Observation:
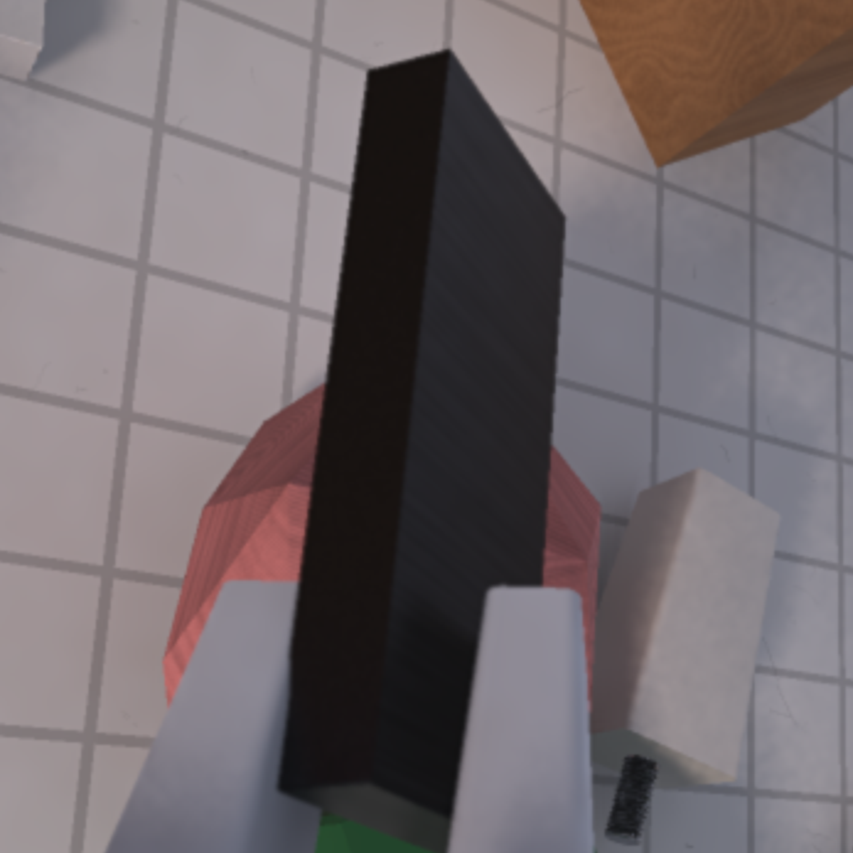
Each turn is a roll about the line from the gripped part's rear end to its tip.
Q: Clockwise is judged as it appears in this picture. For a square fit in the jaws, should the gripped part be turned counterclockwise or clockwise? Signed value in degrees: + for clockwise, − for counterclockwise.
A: 20

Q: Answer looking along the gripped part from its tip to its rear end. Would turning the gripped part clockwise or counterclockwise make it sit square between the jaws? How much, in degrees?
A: 20 degrees counterclockwise

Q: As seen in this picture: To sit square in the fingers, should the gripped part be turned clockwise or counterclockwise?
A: Clockwise

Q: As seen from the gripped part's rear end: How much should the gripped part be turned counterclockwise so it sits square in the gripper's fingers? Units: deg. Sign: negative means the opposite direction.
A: -20
